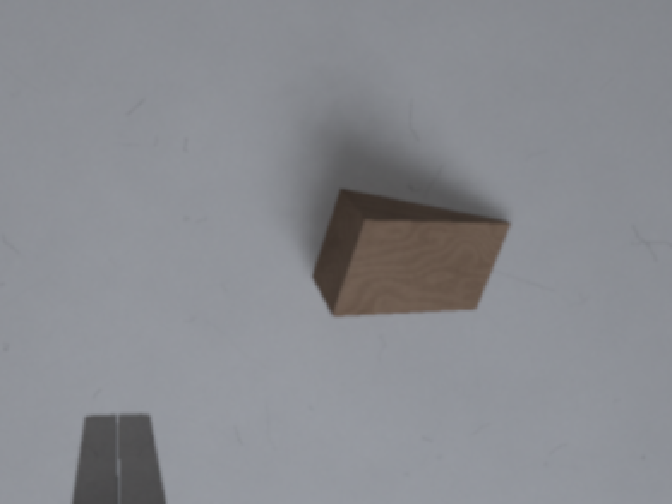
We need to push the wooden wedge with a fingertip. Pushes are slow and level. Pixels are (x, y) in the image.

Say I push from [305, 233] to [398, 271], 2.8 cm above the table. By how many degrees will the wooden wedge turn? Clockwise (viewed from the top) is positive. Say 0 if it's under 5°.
0
